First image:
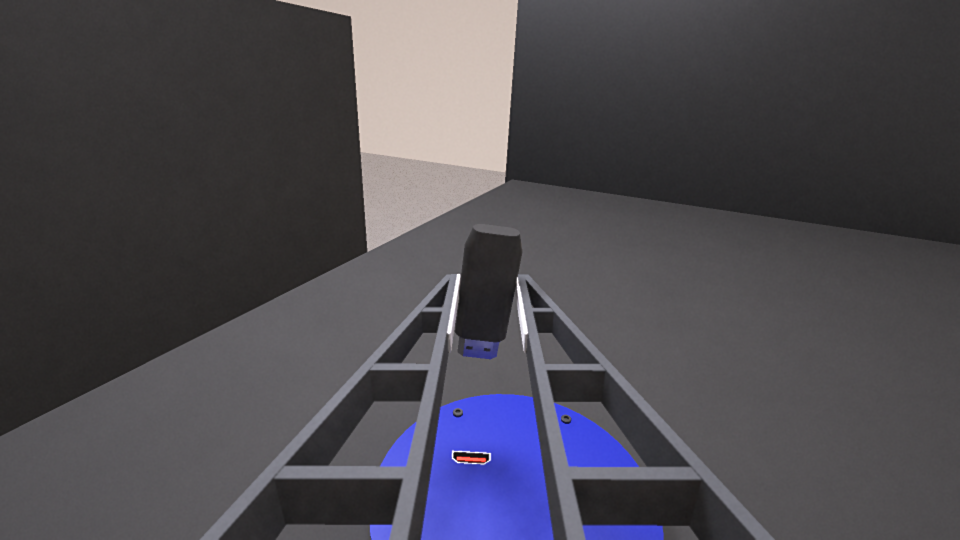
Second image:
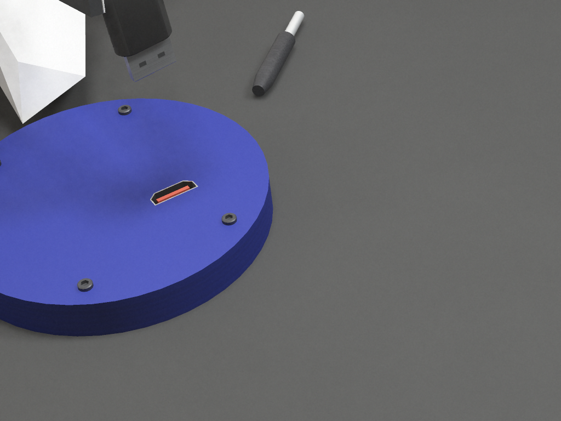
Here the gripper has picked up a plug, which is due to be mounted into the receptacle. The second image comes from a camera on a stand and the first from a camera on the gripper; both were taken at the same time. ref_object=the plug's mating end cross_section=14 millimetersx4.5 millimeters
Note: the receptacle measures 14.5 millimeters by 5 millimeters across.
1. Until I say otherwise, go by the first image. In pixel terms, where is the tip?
(476, 354)
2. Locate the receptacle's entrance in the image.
(471, 457)
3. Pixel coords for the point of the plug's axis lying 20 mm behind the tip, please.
(484, 307)
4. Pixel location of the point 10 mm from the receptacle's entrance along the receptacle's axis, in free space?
(472, 438)
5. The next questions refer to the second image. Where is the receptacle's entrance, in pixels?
(172, 191)
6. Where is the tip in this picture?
(152, 69)
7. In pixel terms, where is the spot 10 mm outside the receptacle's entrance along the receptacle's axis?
(167, 166)
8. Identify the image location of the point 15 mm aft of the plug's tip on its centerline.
(138, 24)
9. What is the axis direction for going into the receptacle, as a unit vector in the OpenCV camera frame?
[0.10, 0.77, 0.63]
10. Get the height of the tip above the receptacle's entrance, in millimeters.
47
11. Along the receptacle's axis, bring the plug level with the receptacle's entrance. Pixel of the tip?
(176, 196)
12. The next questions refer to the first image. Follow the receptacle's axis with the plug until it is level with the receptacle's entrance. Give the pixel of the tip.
(471, 451)
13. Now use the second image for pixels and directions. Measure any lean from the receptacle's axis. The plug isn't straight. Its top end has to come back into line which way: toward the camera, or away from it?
toward
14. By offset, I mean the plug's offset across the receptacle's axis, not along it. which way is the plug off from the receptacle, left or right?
right
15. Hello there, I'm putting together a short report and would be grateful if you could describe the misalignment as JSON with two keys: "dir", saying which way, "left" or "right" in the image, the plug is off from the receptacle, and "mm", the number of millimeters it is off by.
{"dir": "right", "mm": 1}
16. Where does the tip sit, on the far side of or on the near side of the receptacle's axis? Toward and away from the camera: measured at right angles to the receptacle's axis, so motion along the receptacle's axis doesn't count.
near side
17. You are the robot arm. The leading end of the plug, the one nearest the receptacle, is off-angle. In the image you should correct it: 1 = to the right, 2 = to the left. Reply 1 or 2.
2
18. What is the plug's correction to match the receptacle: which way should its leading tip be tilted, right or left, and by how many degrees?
Left, 6 degrees
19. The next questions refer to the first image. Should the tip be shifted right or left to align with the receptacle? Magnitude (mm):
0 mm
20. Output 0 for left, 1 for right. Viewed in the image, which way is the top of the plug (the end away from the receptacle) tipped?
1
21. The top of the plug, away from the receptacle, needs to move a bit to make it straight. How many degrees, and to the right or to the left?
5° to the left
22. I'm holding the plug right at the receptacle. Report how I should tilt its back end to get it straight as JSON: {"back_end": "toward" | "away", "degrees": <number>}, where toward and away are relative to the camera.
{"back_end": "away", "degrees": 4}
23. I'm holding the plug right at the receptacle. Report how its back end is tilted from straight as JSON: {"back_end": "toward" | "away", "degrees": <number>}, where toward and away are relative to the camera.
{"back_end": "toward", "degrees": 4}
